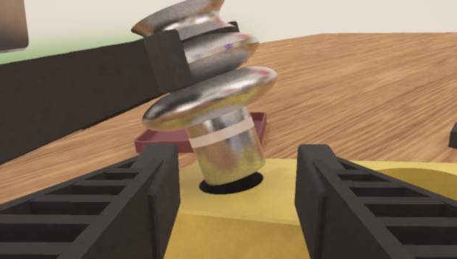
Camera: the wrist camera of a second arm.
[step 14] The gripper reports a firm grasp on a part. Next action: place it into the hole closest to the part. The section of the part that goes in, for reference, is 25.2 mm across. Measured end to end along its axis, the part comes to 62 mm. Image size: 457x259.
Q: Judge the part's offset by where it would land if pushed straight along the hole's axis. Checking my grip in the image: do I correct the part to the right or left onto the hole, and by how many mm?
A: Left, 2.6 mm

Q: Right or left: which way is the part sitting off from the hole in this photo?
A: right

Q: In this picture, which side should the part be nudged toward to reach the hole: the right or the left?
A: It should be nudged toward the left.

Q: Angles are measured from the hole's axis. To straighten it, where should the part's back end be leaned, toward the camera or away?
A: It should be leaned toward the camera.

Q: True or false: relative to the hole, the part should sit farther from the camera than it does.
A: True

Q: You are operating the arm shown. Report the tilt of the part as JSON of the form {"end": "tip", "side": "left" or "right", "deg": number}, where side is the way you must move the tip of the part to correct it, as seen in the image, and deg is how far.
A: {"end": "tip", "side": "left", "deg": 11}
